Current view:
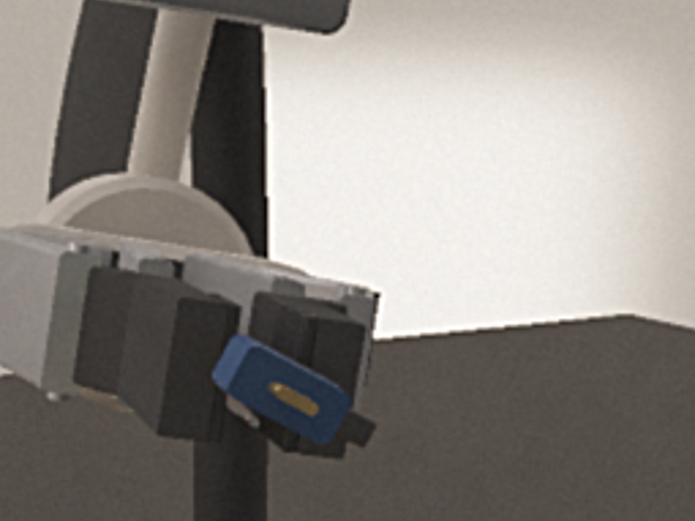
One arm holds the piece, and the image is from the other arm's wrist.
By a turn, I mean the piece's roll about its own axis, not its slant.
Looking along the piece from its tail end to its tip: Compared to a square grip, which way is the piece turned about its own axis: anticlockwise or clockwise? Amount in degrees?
Anticlockwise, 20 degrees
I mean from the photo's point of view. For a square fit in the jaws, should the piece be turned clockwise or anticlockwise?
Anticlockwise
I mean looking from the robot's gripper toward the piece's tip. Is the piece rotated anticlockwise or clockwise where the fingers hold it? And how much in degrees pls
Anticlockwise, 20 degrees
